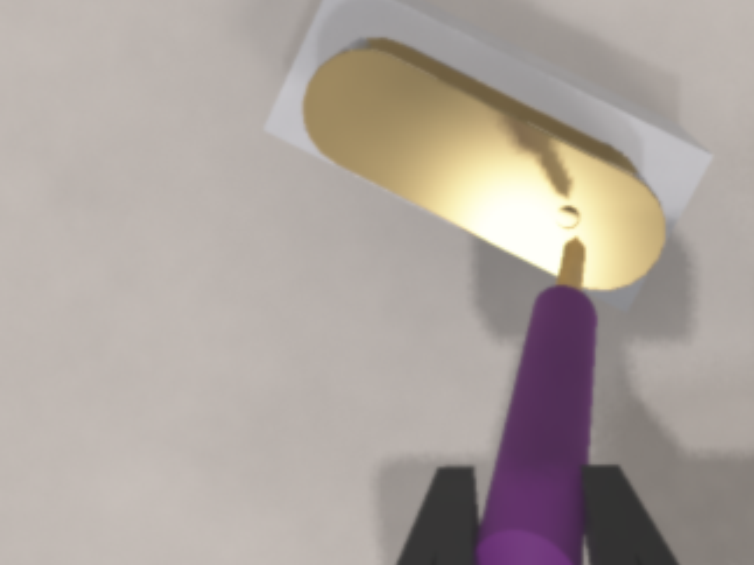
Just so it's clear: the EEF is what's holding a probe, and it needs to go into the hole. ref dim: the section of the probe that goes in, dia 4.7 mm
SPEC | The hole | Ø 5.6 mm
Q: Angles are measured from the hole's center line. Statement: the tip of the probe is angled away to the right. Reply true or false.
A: true

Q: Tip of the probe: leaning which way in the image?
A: Right
